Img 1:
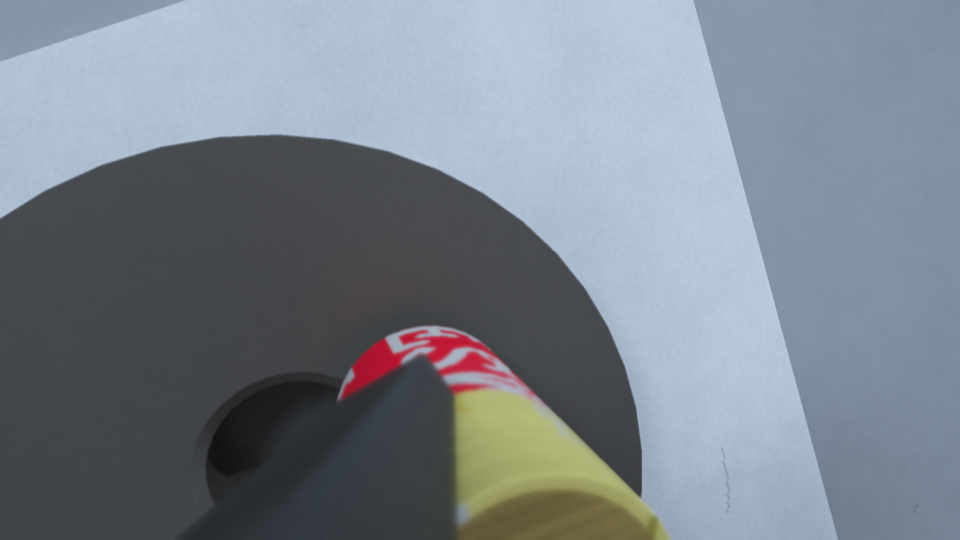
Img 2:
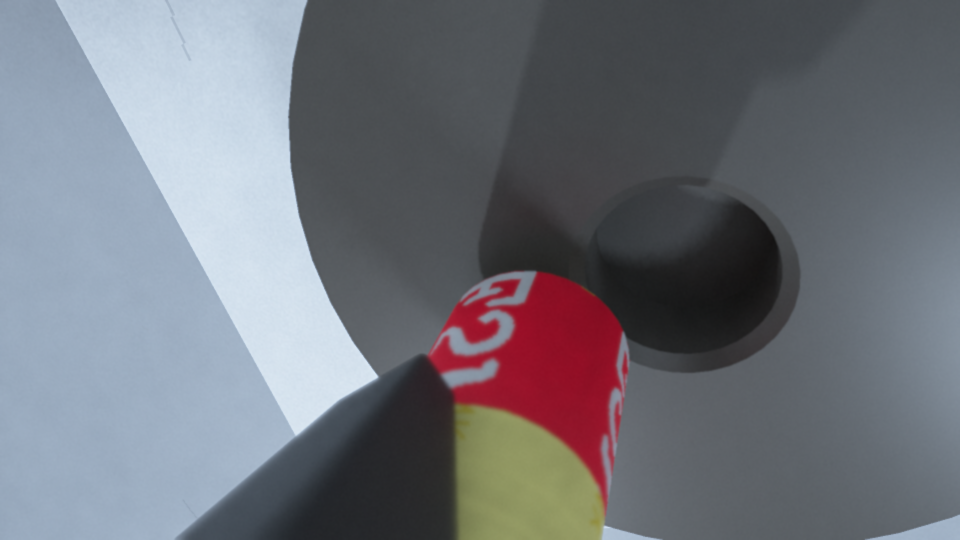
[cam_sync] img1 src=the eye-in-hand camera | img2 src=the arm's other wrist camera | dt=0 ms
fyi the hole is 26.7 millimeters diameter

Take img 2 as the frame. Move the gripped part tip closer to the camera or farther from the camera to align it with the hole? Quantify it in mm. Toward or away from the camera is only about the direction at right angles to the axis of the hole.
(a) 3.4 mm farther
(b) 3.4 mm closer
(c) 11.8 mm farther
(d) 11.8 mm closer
d

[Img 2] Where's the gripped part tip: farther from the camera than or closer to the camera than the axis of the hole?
Farther

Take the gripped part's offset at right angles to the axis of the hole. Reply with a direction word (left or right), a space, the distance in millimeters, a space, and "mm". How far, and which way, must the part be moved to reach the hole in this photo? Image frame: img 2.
right 17.1 mm
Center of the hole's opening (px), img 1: (298, 470)
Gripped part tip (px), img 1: (425, 412)
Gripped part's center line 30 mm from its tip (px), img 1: (478, 509)
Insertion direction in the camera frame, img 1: [-0.26, -0.17, 0.95]
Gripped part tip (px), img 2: (535, 351)
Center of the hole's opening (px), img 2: (679, 281)
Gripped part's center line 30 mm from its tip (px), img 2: (481, 508)
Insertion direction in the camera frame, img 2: [0.26, -0.47, 0.84]
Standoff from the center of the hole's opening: 7.3 mm
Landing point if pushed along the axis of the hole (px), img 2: (545, 323)
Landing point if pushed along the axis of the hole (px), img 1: (416, 396)
